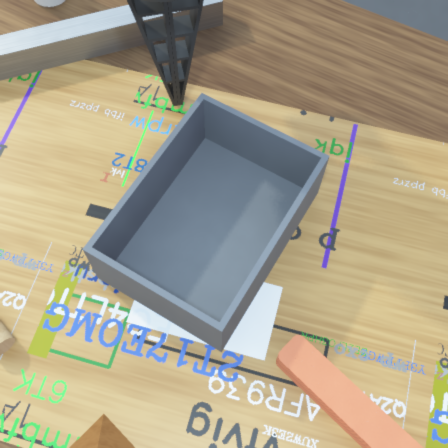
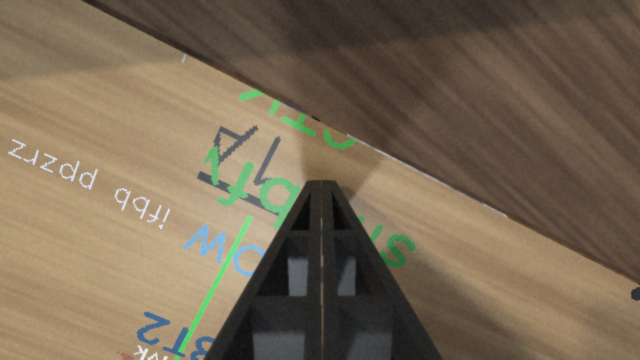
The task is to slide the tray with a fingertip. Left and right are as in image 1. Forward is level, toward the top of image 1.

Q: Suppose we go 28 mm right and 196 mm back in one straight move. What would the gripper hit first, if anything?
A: The tray
